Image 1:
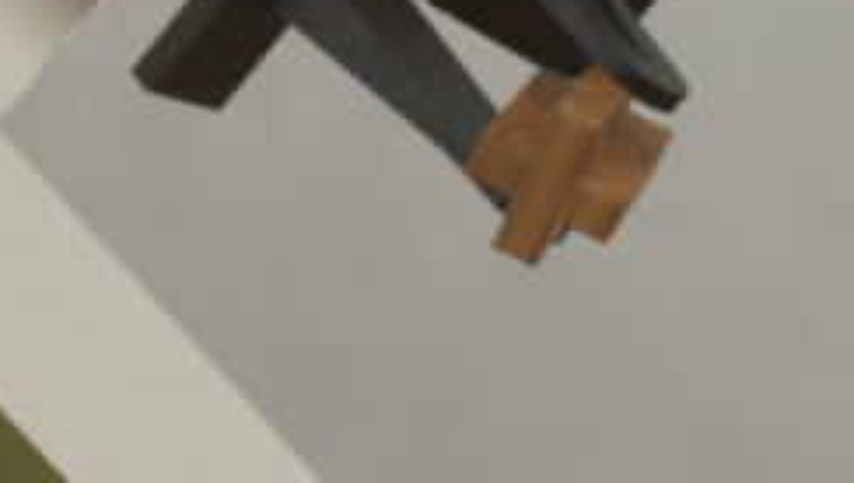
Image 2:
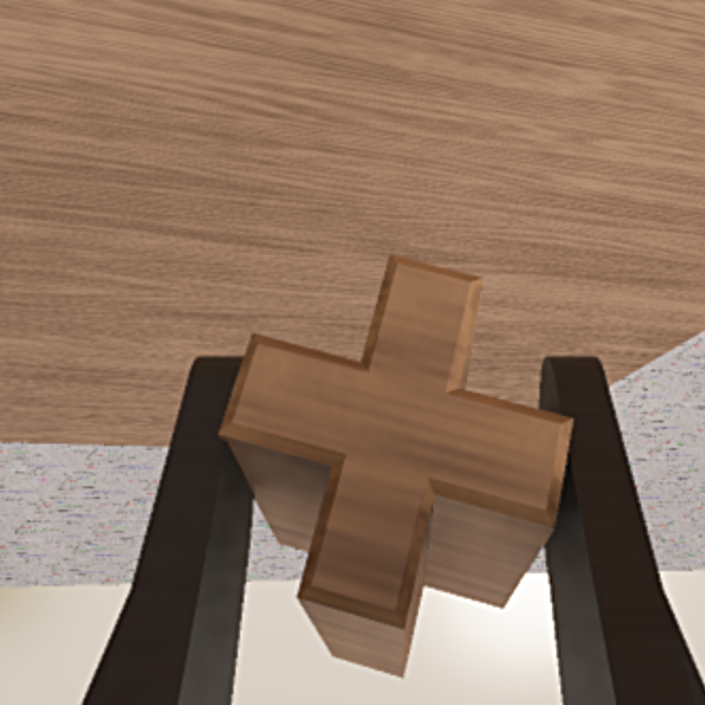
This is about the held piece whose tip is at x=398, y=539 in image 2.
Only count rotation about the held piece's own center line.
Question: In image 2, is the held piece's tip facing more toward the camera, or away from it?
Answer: away

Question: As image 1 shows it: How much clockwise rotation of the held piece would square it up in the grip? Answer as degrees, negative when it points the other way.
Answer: 15

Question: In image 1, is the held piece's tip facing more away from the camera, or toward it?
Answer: toward

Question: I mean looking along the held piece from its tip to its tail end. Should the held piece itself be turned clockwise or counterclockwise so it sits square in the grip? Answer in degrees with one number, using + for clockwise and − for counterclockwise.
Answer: 15
